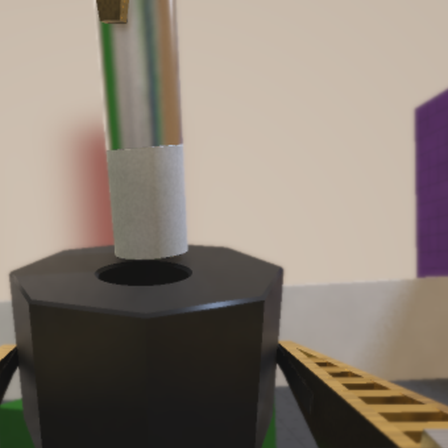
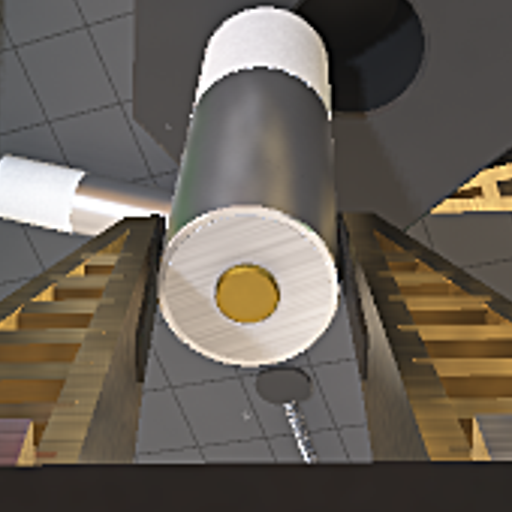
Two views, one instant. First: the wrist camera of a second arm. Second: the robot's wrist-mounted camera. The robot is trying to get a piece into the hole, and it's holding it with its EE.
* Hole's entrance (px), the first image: [143, 272]
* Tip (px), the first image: [151, 253]
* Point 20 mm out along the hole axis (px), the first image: [141, 182]
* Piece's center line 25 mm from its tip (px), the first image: [144, 149]
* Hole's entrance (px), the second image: [354, 48]
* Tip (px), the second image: [266, 66]
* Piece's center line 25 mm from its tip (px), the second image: [260, 132]
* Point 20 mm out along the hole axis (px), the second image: [364, 87]
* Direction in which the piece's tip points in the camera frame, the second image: [0.05, -0.41, 0.91]
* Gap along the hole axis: 1.3 mm
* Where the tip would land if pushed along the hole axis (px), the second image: [266, 63]
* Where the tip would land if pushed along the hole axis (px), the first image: [151, 258]
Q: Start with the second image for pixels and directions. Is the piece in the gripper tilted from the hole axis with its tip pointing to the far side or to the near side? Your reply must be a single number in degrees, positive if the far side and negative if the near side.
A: -3.6
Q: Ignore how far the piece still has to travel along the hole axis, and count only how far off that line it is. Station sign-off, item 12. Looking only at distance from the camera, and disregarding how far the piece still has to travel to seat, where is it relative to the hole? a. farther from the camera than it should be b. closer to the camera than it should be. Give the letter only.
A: a
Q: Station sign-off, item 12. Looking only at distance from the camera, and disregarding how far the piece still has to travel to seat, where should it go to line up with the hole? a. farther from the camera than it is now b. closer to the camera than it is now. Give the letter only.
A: b
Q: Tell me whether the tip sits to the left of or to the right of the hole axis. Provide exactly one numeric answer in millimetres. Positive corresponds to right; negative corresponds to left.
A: -13.4
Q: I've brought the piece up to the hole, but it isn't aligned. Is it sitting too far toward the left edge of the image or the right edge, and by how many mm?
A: The left edge, 13.4 mm
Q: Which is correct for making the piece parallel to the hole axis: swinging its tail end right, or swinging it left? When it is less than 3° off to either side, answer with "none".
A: none
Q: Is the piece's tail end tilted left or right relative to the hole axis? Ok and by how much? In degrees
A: 1.8° left
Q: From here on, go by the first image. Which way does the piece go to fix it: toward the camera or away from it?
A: Toward the camera, 13.2 mm.
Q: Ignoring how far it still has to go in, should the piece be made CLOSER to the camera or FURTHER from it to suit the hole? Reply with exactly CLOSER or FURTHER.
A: CLOSER
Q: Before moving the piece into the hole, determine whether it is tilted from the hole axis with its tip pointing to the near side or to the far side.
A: Near side
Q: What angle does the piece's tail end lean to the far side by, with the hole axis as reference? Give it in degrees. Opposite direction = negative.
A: 2.5
